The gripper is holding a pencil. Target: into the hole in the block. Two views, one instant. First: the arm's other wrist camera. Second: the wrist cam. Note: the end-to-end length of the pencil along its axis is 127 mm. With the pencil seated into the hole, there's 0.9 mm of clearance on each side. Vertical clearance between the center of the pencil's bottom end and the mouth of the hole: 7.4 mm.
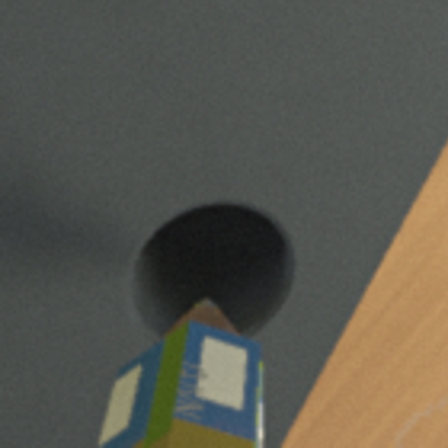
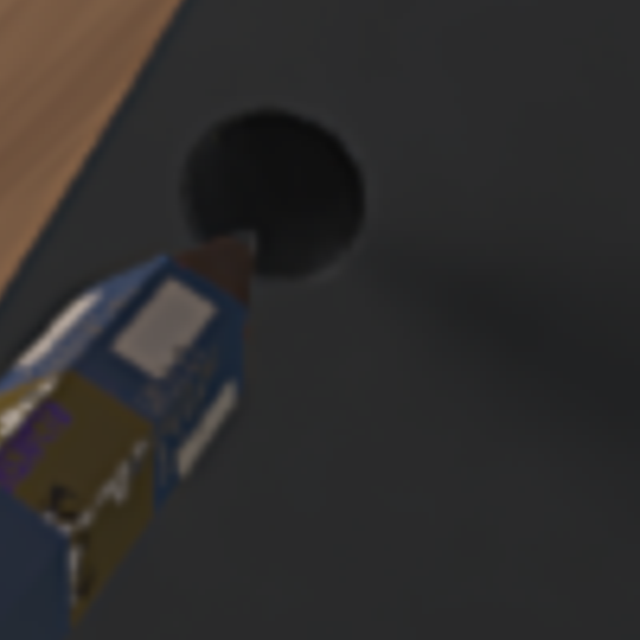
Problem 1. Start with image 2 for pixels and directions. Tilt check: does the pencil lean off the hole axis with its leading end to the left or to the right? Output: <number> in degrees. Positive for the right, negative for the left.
0
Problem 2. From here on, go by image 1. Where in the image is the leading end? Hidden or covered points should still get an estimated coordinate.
(205, 306)
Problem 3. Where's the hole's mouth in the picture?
(211, 276)
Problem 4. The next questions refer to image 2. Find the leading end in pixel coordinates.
(247, 237)
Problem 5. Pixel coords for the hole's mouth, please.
(275, 199)
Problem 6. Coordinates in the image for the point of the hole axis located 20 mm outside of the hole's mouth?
(190, 306)
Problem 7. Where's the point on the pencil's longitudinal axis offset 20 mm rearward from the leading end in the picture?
(153, 354)
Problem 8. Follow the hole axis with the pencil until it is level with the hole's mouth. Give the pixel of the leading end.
(276, 200)
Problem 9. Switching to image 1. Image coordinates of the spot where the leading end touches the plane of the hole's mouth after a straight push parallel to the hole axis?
(210, 275)
